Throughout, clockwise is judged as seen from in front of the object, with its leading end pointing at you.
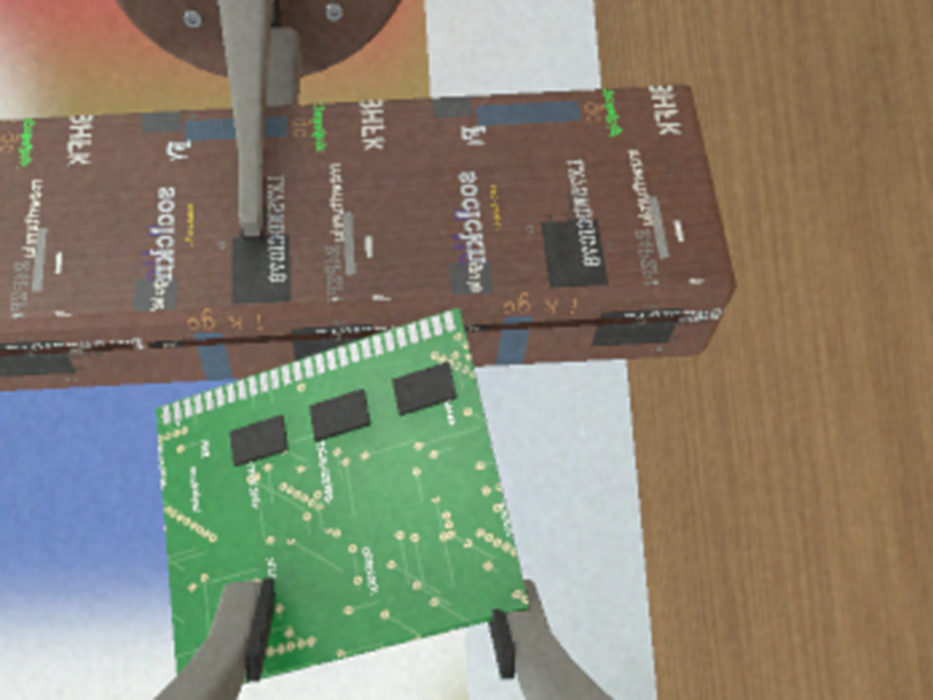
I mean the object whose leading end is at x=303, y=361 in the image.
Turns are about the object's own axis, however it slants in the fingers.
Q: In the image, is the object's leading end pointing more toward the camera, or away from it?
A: Away
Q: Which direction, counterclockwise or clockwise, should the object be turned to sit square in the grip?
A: Counterclockwise
